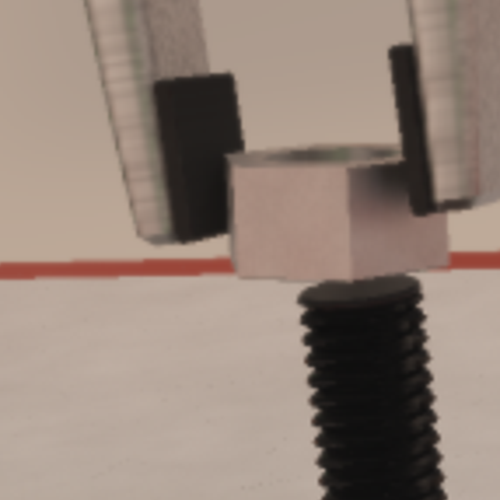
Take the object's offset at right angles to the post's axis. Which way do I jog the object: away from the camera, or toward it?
toward
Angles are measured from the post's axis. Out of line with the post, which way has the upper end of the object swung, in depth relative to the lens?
Away from the lens
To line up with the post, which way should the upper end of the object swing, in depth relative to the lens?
Toward the lens
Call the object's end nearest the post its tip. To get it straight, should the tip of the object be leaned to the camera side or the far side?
Lean it 2° to the far side.
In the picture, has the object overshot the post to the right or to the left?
It has overshot to the left.
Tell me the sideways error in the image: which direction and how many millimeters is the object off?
Left, 2 mm
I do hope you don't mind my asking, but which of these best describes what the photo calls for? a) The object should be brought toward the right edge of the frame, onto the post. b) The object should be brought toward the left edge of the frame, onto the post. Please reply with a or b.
a
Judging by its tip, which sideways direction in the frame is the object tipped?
Left
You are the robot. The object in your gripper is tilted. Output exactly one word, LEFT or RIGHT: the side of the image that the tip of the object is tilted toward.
LEFT
